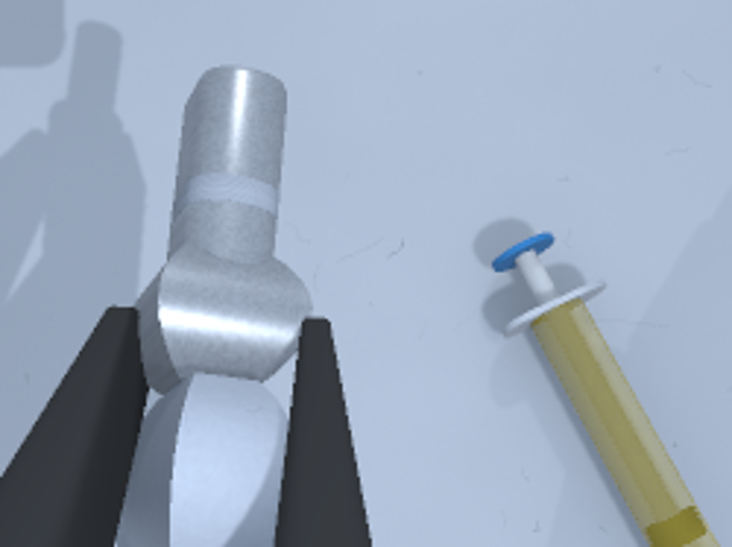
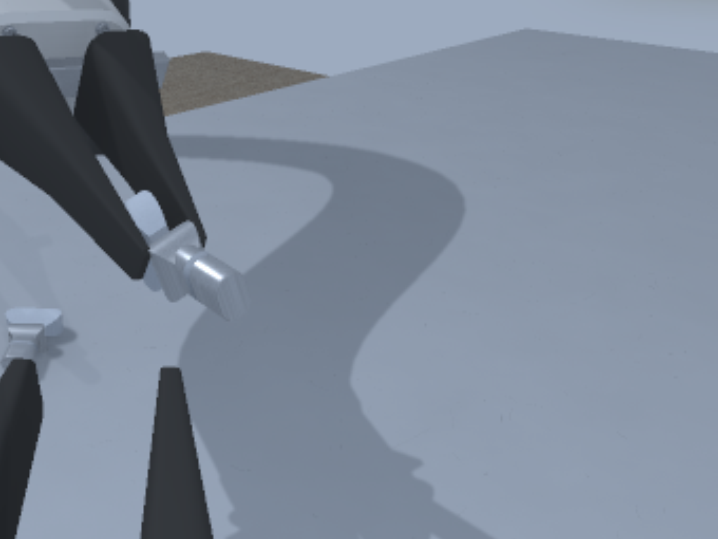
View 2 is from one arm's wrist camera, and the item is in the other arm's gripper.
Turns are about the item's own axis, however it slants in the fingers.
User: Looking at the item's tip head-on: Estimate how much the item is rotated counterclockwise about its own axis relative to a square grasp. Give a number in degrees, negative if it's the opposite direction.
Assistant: +23
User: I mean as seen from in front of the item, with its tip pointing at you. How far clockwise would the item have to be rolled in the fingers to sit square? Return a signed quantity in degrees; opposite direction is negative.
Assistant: +23
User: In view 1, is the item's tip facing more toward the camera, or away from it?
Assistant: away
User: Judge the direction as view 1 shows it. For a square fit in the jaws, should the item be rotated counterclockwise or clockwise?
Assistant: counterclockwise
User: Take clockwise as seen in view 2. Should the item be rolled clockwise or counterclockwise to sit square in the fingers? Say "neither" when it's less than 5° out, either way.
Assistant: clockwise
